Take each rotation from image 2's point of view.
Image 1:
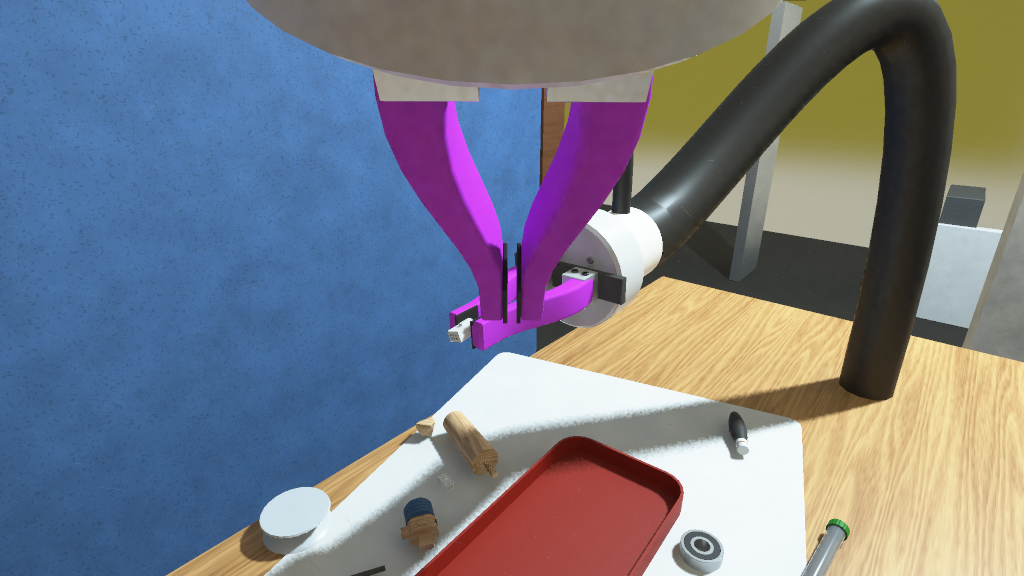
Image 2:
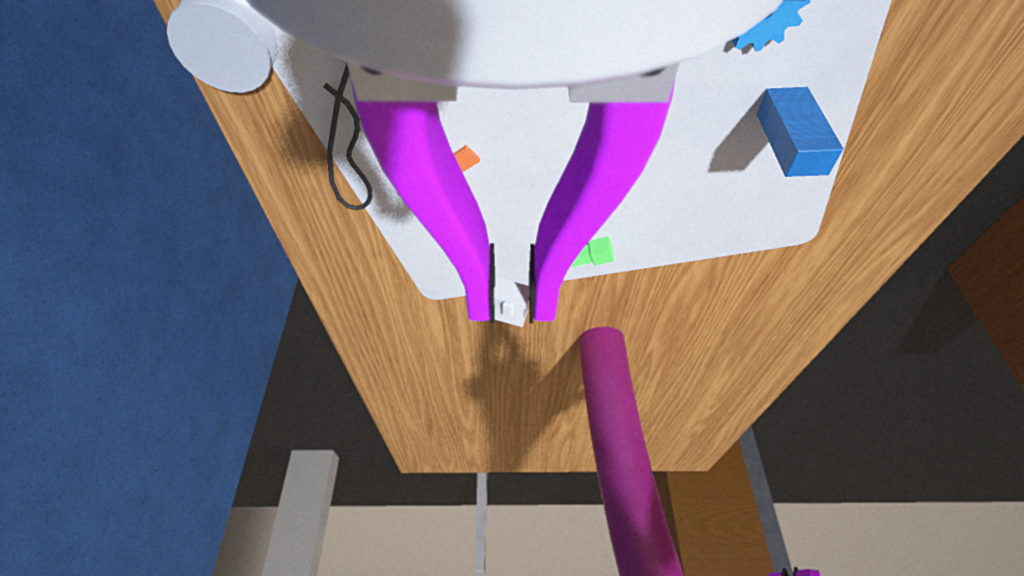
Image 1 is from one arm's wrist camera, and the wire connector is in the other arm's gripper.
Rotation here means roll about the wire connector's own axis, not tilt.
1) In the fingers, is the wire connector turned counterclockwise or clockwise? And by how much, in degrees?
17° clockwise
